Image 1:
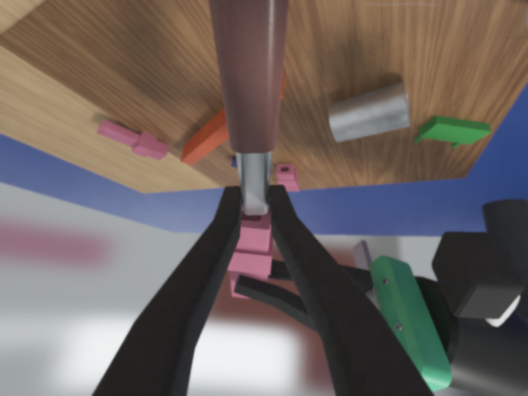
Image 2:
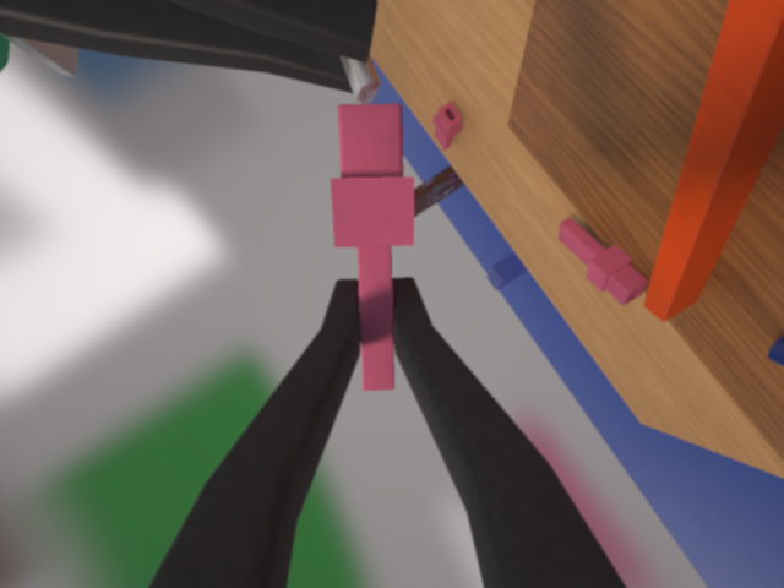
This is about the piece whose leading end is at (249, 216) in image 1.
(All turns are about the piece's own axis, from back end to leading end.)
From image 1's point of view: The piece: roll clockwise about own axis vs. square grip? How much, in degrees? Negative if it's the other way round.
0
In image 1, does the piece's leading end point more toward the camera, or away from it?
toward
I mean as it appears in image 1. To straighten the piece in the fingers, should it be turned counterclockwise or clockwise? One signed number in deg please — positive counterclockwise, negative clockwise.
0
